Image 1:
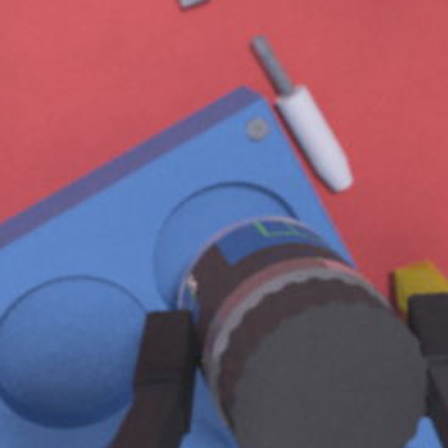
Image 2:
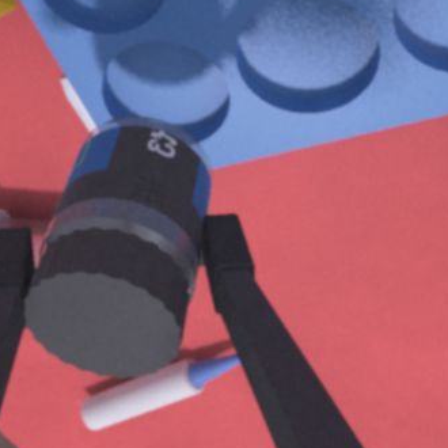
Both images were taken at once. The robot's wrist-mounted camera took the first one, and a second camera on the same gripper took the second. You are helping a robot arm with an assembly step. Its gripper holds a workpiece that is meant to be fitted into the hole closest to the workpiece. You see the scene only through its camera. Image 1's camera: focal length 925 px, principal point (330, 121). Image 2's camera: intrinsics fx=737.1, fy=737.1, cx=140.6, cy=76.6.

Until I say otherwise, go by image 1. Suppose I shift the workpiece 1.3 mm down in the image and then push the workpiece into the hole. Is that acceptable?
Yes. It's already straight, so go ahead.
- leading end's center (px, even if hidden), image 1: (260, 293)
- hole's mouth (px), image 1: (231, 257)
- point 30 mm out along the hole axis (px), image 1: (260, 300)
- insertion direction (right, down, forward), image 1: [-0.31, -0.17, 0.94]
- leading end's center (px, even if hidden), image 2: (146, 165)
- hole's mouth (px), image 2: (164, 96)
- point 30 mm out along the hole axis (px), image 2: (146, 163)
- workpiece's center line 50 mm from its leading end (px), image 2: (102, 323)
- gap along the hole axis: 29.5 mm
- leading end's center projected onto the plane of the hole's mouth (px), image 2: (164, 100)
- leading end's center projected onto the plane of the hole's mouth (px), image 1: (231, 252)
